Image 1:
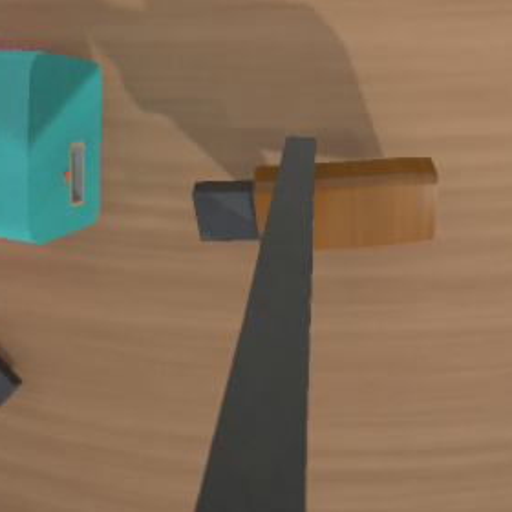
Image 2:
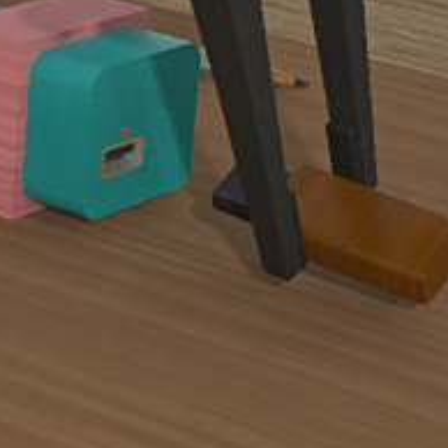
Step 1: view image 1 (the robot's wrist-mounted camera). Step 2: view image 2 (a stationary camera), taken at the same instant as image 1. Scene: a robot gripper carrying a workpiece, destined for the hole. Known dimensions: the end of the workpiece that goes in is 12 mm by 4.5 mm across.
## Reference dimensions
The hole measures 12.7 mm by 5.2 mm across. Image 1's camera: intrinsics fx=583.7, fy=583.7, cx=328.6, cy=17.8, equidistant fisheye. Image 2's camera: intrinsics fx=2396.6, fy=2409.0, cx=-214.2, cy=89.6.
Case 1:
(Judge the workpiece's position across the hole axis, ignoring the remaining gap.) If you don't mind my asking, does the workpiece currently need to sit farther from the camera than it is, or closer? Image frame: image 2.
farther
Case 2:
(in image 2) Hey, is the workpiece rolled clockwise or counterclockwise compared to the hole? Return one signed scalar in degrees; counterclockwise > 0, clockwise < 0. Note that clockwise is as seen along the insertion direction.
27
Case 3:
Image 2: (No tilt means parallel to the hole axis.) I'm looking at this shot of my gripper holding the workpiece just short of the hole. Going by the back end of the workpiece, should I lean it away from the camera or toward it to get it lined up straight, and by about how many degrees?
Toward the camera, 6°
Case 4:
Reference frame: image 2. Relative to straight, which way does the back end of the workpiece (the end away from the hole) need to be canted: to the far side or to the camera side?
Camera side
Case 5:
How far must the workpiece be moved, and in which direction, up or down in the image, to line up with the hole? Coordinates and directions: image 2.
2 mm down
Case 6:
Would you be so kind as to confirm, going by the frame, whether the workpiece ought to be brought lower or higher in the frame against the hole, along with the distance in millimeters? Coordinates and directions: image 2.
Lower, 2 mm
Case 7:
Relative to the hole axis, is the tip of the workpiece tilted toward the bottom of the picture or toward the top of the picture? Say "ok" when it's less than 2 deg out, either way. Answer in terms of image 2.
up
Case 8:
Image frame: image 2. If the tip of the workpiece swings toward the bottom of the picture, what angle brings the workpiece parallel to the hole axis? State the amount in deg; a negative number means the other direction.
3
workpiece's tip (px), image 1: (197, 212)
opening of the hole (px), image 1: (77, 173)
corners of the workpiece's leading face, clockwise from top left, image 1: (194, 180), (203, 228), (200, 242), (191, 194)
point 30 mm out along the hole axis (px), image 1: (208, 185)
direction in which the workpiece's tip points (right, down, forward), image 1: [-1.00, 0.05, -0.05]
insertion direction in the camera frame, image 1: [-1.00, -0.01, 0.06]
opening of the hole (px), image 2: (122, 157)
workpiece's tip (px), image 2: (228, 181)
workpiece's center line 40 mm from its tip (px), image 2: (414, 253)
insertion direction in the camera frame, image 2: [-0.71, -0.23, 0.66]
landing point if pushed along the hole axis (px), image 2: (109, 144)
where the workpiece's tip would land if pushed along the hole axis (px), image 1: (69, 198)
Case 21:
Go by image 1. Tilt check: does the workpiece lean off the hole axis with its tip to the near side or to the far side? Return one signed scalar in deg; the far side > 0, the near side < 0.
-5
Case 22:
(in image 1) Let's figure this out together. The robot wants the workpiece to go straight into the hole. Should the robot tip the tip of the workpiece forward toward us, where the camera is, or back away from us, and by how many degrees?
Back away from us, 5 degrees.
